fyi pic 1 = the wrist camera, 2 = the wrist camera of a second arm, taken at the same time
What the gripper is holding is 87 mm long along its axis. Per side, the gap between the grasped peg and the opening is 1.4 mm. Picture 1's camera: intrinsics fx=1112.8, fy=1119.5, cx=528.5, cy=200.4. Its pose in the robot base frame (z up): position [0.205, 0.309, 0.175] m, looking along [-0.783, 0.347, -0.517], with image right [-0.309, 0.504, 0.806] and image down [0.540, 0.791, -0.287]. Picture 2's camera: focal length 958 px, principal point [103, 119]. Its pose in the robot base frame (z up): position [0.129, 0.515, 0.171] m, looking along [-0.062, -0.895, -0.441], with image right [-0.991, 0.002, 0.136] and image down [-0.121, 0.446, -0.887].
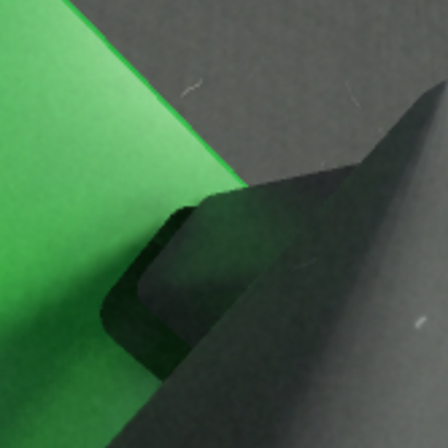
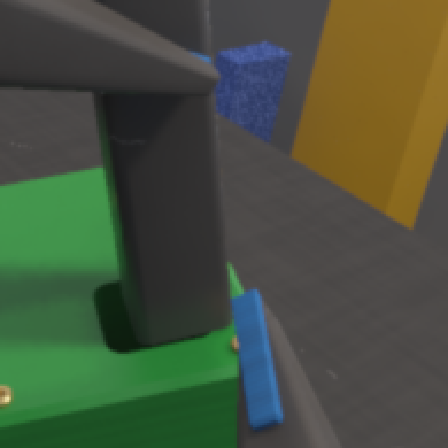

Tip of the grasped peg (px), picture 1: [221, 283]
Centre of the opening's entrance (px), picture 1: [197, 306]
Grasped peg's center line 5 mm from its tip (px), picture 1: [239, 281]
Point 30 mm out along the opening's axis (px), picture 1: [320, 295]
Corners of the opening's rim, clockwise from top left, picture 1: [188, 193], [291, 296], [206, 420], [87, 317]
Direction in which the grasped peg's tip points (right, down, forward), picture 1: [-0.72, 0.11, 0.69]
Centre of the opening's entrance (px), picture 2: [152, 309]
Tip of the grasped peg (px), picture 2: [176, 305]
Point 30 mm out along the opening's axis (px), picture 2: [138, 190]
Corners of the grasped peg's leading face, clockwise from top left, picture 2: [119, 286], [209, 266], [236, 326], [138, 347]
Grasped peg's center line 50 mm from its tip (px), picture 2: [151, 96]
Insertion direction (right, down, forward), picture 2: [0.11, 0.87, 0.48]
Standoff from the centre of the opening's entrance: 0 mm
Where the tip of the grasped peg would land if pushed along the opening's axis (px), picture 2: [176, 306]
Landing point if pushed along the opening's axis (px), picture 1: [220, 283]
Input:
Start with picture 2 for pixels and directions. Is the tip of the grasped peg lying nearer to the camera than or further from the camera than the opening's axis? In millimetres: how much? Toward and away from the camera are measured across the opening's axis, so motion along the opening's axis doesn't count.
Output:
0 mm
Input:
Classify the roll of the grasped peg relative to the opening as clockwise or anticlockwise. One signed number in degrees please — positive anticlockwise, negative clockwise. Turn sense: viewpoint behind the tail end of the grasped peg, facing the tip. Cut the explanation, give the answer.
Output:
0
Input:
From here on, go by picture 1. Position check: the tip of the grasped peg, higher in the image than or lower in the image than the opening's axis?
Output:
Higher
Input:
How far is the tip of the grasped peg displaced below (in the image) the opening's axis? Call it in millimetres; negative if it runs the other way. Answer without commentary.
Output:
-3
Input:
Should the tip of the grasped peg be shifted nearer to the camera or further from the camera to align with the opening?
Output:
Nearer
